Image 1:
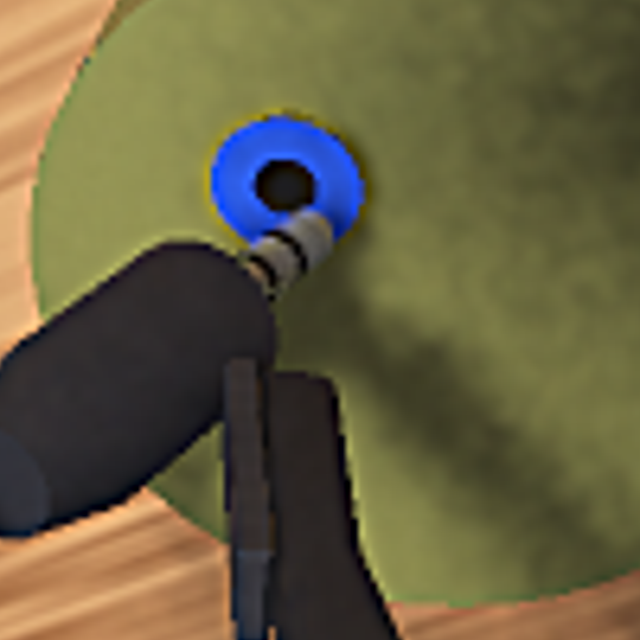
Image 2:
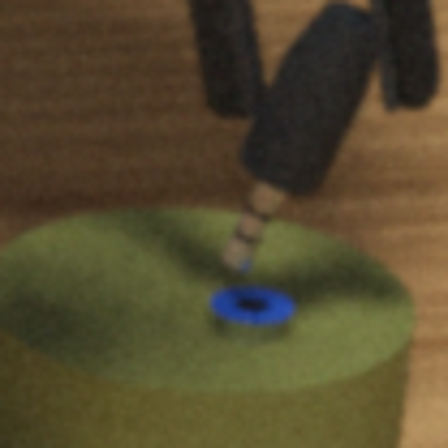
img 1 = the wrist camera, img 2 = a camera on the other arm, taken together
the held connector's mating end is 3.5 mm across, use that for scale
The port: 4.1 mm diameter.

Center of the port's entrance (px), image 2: (252, 305)
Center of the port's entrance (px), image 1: (285, 187)

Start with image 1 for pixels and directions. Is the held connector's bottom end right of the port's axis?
Yes

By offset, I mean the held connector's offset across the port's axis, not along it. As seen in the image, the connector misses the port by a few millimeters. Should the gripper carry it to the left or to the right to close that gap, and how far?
To the left, 2.5 mm
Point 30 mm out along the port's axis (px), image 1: (192, 456)
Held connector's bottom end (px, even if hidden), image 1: (313, 231)
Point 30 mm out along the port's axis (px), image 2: (273, 64)

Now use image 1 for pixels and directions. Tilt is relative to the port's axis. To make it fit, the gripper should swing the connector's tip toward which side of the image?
Left

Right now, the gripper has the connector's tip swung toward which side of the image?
Right
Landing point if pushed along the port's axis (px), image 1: (325, 194)
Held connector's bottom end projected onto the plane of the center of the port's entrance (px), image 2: (231, 301)
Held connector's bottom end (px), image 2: (234, 264)
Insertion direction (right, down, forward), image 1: [0.22, -0.50, 0.84]
